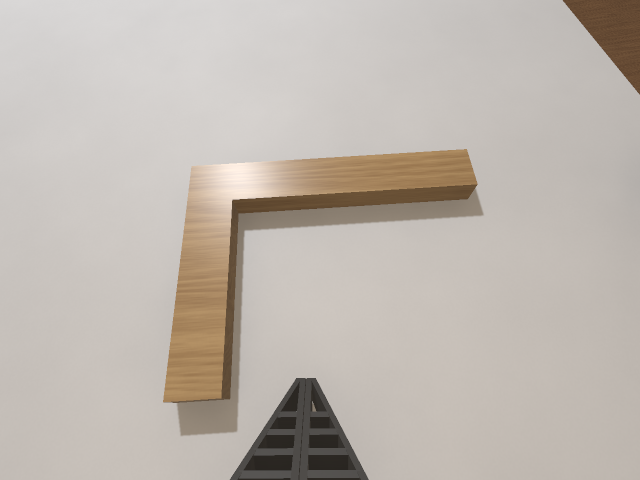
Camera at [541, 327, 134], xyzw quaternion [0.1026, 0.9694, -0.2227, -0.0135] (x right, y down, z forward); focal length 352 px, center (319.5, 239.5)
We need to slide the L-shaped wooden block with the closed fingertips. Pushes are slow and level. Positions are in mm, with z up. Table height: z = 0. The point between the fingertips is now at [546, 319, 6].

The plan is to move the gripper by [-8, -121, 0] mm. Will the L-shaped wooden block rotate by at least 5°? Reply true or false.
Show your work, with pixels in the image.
The push goes from [306, 387] to [276, 120].
In the image, it goes mostly up.
The center of mass is at [287, 221].
The push's line passes through the center of mass.
Pushing up, through the center of mass, slides it with almost no turn.
Answer: false
